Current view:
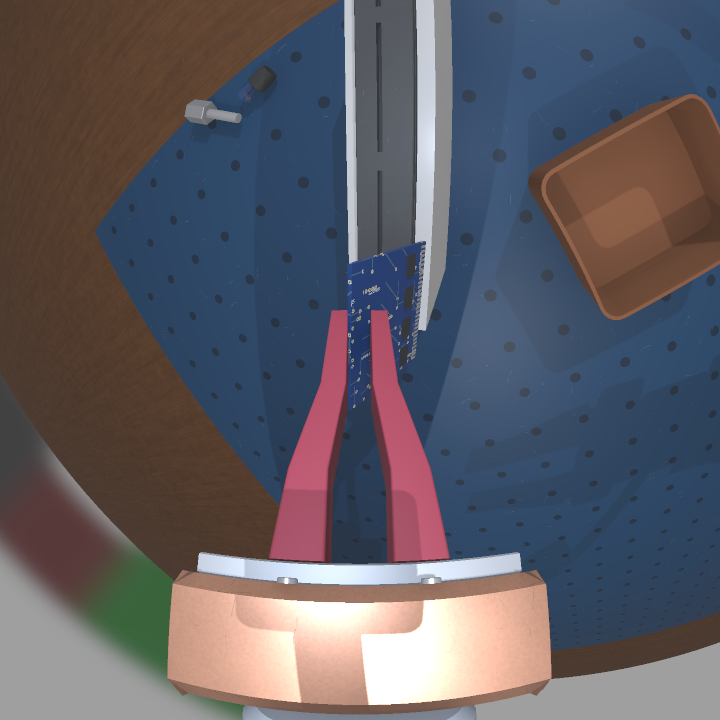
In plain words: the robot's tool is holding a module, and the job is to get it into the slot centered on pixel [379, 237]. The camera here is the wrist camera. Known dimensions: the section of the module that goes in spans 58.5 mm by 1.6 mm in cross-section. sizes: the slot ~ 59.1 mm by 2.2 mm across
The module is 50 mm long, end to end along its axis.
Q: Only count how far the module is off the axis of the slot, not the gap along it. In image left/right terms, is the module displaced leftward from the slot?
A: No
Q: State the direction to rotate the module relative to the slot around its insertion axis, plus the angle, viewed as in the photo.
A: counterclockwise, 2°
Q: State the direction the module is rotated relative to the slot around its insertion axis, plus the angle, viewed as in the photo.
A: clockwise, 2°
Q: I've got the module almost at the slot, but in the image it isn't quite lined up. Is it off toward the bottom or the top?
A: bottom
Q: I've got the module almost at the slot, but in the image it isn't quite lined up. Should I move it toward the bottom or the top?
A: top
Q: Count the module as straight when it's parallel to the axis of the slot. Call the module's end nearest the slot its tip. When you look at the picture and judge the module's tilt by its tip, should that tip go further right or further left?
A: The tip should go further left.
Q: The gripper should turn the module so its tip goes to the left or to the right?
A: So the tip goes to the left.
